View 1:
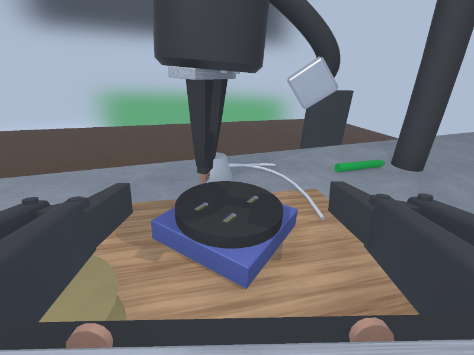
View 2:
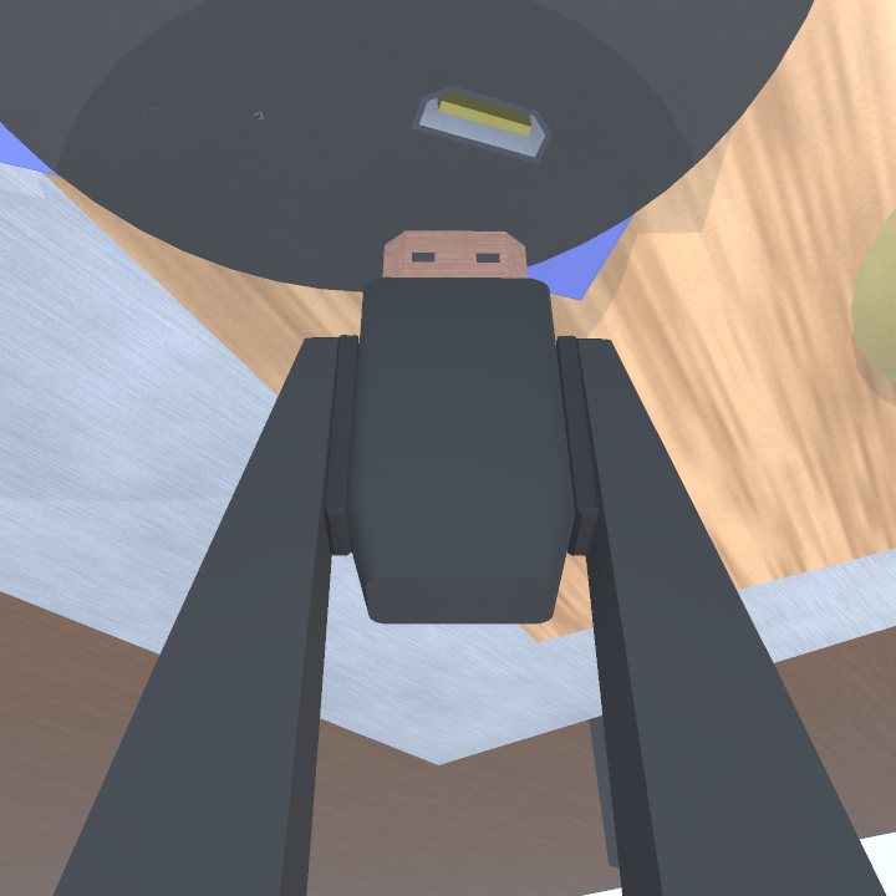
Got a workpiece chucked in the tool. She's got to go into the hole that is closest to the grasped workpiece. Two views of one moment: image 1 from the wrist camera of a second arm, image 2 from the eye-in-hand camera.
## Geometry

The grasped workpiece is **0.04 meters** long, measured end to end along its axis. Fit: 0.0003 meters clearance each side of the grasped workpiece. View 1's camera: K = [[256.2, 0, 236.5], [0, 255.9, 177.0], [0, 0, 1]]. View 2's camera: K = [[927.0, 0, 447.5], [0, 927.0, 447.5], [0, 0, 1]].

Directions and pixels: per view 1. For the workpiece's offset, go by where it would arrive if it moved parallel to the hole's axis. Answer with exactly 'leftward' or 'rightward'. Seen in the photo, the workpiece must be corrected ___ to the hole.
leftward
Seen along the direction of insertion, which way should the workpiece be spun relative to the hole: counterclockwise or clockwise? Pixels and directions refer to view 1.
It should be spun clockwise.
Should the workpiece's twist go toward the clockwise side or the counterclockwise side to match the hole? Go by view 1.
clockwise
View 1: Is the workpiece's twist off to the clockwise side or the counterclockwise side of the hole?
counterclockwise
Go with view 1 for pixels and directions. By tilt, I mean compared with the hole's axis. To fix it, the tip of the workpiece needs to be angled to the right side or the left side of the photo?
It needs to be angled to the right side.
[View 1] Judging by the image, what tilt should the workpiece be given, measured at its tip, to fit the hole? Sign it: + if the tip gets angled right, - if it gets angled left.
2°
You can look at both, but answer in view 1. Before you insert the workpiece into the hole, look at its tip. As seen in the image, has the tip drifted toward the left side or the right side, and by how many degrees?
The left side, 2 degrees
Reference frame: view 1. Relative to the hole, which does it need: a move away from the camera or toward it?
toward
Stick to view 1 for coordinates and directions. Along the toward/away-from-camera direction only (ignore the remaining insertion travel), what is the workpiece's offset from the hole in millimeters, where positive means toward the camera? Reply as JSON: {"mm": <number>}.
{"mm": -4.1}
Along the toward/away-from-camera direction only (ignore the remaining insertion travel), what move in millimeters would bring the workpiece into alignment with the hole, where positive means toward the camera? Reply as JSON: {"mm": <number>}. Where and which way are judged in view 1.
{"mm": 4.1}
